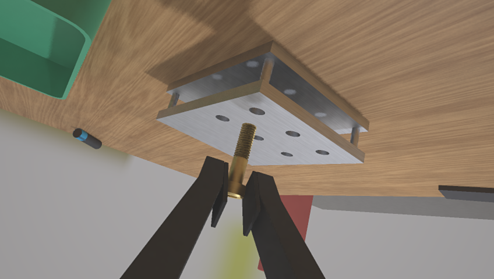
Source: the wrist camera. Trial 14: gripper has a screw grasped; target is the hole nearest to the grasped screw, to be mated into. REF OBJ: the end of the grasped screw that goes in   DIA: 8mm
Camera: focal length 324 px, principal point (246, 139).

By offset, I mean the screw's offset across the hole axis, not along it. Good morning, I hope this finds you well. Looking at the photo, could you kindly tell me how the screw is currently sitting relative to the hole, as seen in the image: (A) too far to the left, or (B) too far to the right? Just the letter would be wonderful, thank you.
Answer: A

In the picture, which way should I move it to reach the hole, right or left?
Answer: right

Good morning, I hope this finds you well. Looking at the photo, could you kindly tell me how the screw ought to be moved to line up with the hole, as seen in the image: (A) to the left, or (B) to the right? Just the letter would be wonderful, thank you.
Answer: B
